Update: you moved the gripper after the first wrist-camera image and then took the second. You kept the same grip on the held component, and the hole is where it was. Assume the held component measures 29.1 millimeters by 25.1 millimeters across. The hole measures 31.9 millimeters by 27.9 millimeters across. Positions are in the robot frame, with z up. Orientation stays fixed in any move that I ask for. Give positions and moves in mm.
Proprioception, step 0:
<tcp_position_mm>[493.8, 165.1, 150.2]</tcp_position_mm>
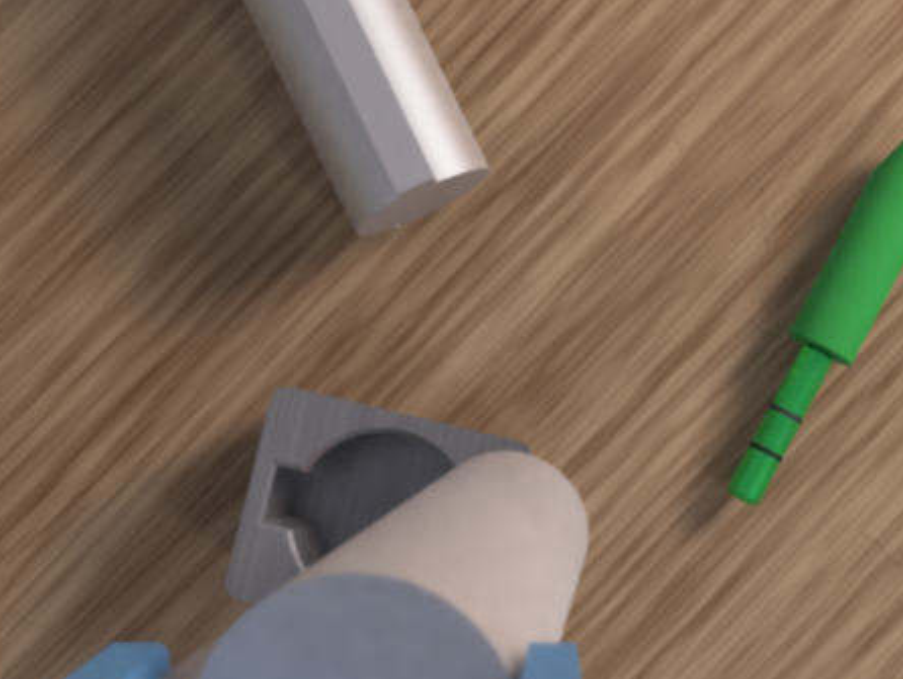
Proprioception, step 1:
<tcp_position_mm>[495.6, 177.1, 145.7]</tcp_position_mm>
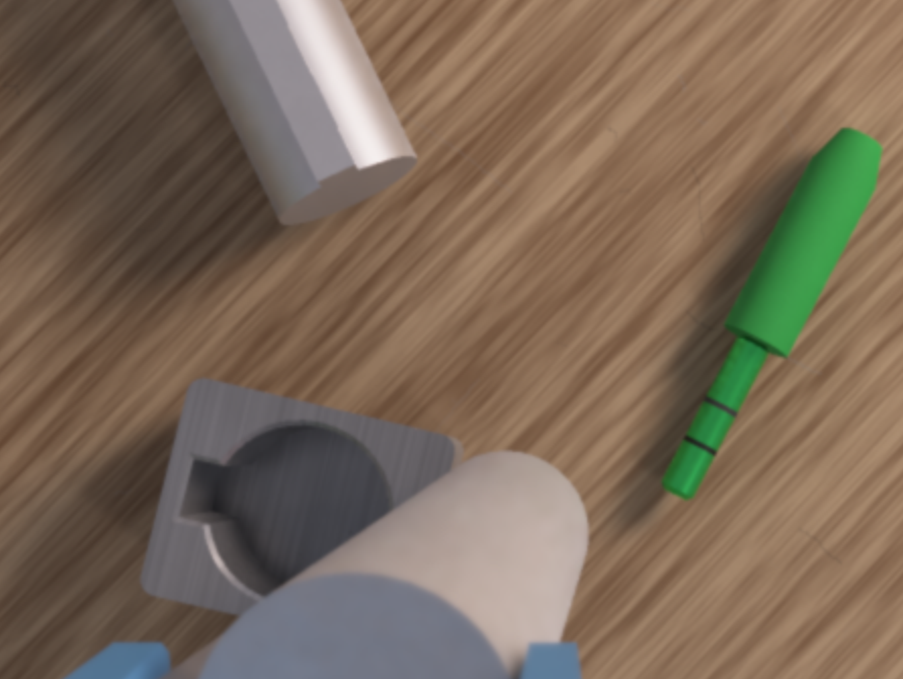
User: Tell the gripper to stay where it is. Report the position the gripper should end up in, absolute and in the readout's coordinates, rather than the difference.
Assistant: [495.6, 177.1, 145.7]

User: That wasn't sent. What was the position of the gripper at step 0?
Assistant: [493.8, 165.1, 150.2]
